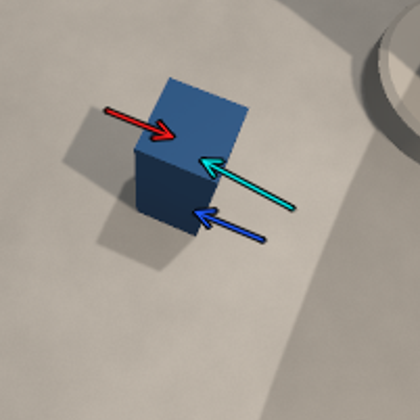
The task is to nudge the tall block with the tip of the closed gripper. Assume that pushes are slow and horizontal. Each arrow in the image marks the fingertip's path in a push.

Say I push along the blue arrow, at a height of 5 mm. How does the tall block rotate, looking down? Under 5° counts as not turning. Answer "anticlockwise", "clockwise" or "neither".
clockwise
